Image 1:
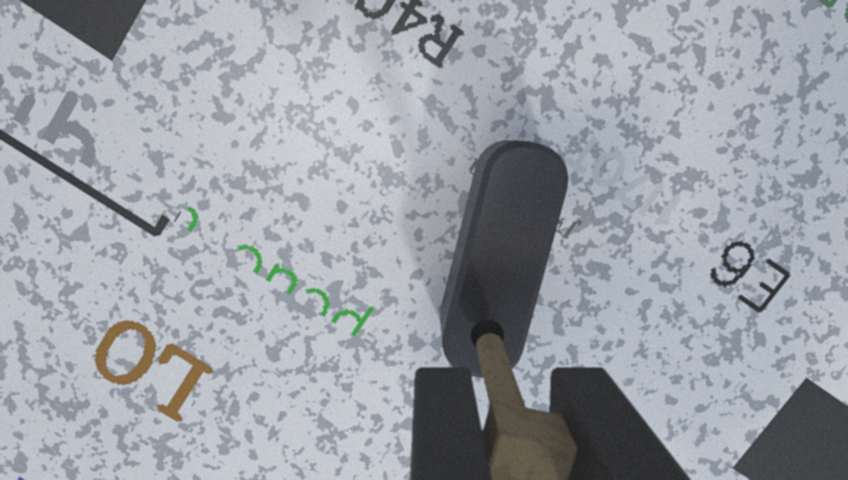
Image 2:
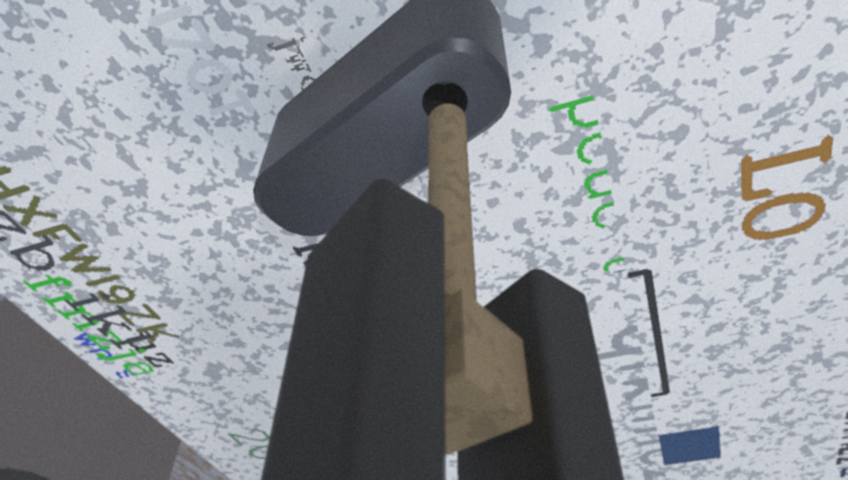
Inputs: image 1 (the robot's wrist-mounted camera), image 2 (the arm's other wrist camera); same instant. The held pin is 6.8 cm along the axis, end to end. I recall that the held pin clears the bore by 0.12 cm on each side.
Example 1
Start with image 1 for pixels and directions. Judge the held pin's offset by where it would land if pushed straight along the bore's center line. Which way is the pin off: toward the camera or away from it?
Away from the camera, 1 mm.
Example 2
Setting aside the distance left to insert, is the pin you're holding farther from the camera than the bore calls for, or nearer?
Farther
